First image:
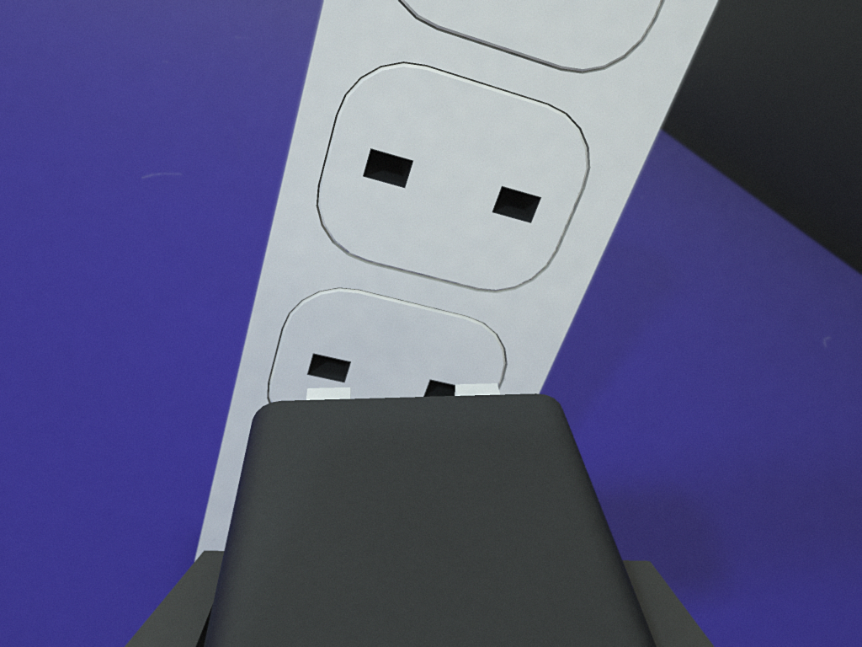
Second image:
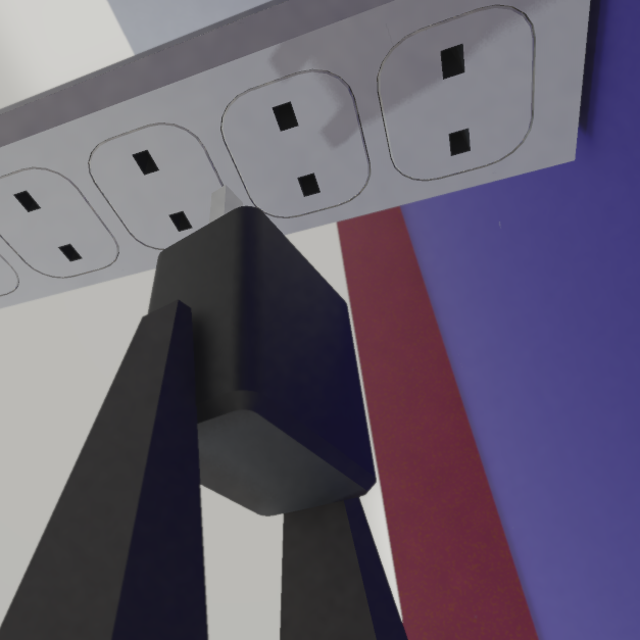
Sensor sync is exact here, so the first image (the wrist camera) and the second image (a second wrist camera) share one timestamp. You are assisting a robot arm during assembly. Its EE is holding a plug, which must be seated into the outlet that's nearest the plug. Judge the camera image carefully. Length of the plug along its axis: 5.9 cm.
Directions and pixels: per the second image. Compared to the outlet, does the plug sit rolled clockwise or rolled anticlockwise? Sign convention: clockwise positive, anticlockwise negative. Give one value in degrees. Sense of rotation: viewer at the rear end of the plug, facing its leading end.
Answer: -16
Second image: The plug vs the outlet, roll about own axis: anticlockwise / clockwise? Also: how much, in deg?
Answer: 16° anticlockwise
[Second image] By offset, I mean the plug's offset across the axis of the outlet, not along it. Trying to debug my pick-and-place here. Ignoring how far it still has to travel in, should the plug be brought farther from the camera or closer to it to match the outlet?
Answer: Closer
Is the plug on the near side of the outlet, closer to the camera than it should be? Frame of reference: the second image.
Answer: No
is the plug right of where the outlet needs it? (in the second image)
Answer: no
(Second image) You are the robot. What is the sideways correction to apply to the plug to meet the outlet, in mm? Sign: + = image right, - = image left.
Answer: +11.3 mm
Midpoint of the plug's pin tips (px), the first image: [403, 395]
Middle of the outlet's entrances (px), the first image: [387, 381]
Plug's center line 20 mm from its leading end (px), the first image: [410, 484]
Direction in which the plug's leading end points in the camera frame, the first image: [-0.08, -0.49, 0.87]
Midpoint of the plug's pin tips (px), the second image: [256, 226]
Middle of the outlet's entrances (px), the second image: [297, 152]
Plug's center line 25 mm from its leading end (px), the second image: [256, 307]
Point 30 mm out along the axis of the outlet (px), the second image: [306, 230]
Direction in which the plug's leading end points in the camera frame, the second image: [0.04, -0.71, 0.70]
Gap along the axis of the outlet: 22.2 mm
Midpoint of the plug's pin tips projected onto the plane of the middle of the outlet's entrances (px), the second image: [255, 171]
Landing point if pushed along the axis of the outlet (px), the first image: [397, 323]
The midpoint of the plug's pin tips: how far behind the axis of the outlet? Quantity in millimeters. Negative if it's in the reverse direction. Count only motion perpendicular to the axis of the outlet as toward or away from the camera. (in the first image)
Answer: -12.0
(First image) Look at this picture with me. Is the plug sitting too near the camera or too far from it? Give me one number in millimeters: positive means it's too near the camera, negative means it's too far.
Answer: +12.0 mm
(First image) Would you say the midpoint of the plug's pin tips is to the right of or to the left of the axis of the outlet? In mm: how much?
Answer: 2.4 mm right
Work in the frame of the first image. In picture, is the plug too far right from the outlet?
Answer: Yes
